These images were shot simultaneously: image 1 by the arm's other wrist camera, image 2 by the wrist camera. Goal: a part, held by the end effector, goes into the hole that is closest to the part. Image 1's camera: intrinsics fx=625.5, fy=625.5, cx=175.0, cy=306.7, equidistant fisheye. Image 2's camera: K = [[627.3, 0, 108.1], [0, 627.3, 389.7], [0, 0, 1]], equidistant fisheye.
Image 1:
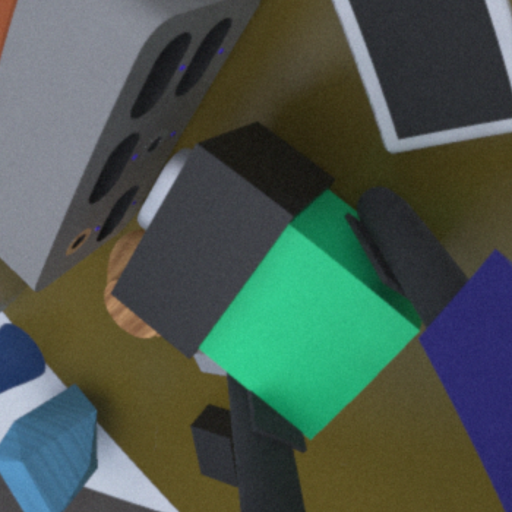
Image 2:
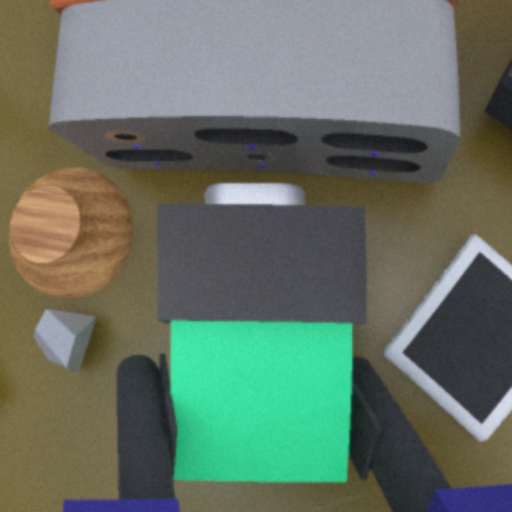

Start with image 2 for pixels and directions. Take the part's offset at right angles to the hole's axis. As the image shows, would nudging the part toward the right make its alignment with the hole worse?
Yes
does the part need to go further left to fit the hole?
yes
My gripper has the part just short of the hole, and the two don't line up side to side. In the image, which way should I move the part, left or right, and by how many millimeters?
Left, 3.6 mm
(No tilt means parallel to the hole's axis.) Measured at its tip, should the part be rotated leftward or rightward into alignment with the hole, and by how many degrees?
Rightward, 5°
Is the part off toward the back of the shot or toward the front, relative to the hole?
Toward the back
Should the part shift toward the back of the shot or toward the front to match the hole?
Toward the front
